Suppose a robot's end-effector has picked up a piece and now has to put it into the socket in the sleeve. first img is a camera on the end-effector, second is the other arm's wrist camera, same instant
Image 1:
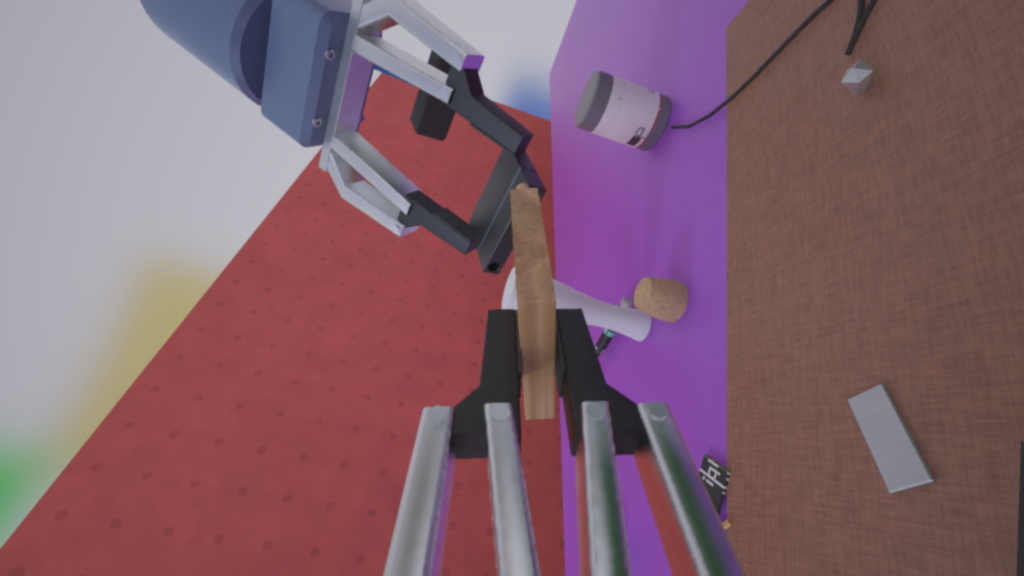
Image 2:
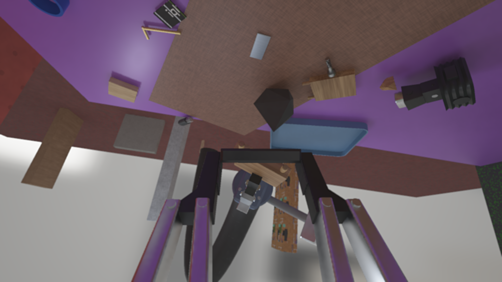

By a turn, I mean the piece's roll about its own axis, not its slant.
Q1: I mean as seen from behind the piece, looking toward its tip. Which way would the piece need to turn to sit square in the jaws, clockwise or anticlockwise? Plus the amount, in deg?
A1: Clockwise, 4 deg

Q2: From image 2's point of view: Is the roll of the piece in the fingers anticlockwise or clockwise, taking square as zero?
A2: Clockwise

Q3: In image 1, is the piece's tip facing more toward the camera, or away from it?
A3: Away
